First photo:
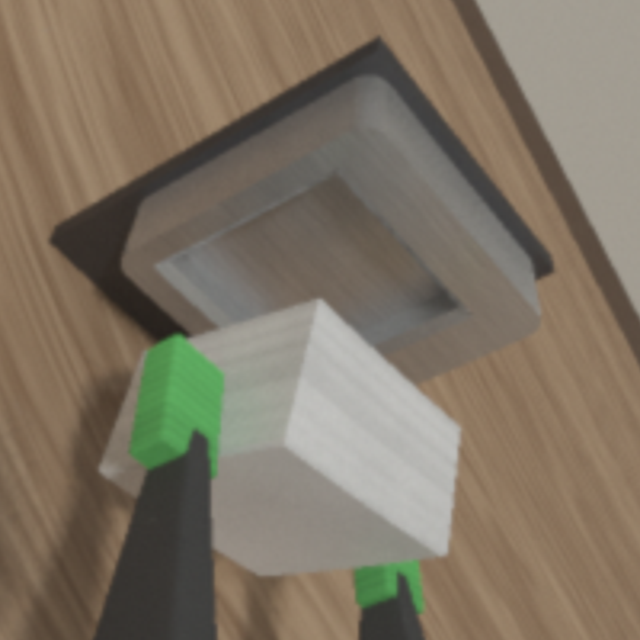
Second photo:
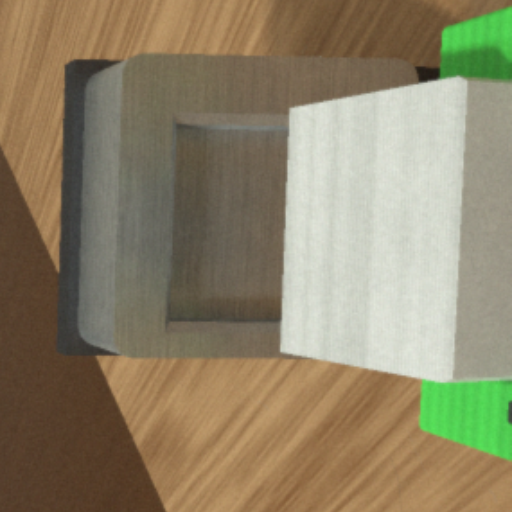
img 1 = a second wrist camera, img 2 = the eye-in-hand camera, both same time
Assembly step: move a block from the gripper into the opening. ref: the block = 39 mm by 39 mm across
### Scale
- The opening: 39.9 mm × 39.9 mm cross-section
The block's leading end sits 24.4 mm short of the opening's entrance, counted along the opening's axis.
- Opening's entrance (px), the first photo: [314, 294]
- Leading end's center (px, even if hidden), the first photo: [301, 390]
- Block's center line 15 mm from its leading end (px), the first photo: [283, 466]
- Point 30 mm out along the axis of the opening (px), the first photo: [303, 420]
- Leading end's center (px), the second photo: [379, 232]
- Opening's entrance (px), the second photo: [275, 224]
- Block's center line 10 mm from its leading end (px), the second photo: [444, 232]
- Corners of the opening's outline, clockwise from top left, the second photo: [182, 122], [376, 126], [366, 324], [175, 323]
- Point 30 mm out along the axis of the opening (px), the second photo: [410, 224]
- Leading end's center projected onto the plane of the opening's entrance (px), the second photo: [274, 231]
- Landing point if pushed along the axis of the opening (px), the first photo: [310, 290]
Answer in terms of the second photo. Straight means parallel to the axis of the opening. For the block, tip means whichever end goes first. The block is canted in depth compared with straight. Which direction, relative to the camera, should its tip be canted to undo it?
Away from the camera
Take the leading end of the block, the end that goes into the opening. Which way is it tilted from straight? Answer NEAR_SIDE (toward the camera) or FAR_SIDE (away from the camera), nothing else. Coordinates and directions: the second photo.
NEAR_SIDE
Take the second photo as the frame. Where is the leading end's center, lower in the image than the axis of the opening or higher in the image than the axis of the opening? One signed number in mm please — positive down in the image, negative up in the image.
1.3
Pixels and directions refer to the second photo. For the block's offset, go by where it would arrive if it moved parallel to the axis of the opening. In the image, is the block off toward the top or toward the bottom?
Bottom
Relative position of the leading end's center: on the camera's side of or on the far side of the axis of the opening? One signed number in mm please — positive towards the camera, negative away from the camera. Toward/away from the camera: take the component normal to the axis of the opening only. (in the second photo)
0.1
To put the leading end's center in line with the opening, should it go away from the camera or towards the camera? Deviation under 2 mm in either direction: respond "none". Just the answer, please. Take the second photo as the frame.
none
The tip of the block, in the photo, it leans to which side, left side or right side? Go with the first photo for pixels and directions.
right
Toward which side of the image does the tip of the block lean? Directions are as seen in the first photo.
Right
